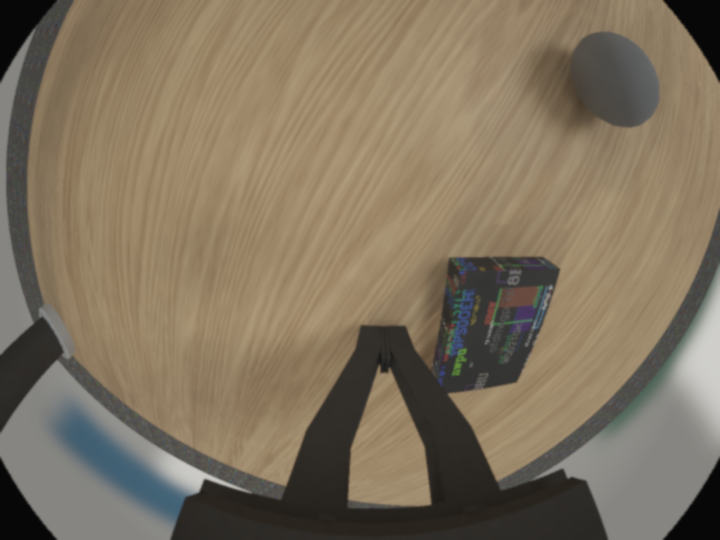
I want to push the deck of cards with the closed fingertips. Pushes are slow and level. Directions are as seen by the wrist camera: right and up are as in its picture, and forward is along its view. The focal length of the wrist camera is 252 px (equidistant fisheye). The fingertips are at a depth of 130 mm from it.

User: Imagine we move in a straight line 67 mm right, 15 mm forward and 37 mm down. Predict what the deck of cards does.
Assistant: It slides, and turns counterclockwise by about 45° (seen from above).

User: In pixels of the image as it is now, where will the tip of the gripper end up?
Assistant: [479, 375]

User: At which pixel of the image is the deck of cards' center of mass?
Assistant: [491, 331]
